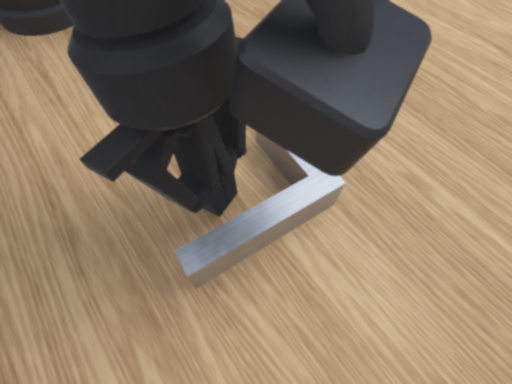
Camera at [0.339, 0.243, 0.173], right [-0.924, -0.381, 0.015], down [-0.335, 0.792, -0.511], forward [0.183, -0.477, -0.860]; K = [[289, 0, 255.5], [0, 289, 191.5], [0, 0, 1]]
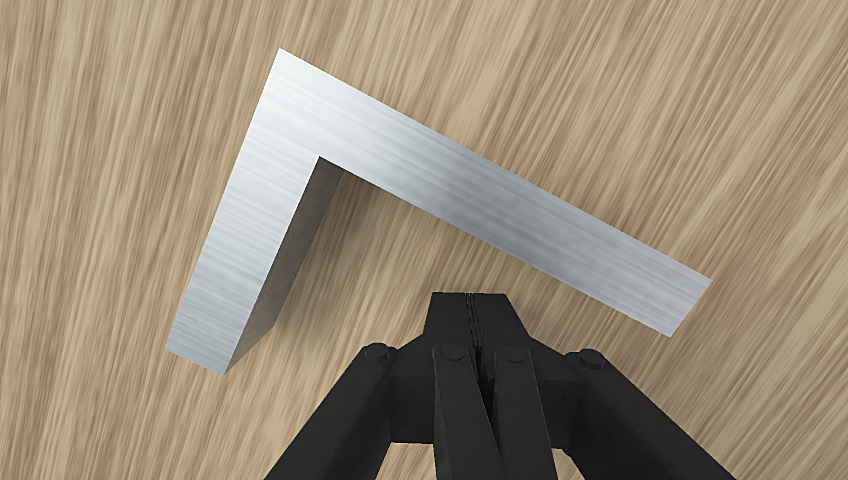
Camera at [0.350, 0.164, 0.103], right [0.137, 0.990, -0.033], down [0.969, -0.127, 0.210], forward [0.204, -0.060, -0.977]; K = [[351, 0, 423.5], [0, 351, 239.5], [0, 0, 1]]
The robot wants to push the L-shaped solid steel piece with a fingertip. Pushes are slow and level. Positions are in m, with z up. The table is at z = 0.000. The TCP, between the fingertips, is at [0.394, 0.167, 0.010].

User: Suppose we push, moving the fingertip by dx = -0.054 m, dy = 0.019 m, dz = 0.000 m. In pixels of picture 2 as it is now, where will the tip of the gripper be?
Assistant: [517, 115]

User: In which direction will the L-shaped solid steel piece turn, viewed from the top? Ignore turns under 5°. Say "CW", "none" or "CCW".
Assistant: CCW

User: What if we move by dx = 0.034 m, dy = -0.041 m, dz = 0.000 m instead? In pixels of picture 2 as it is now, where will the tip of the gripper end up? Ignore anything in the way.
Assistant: [350, 435]
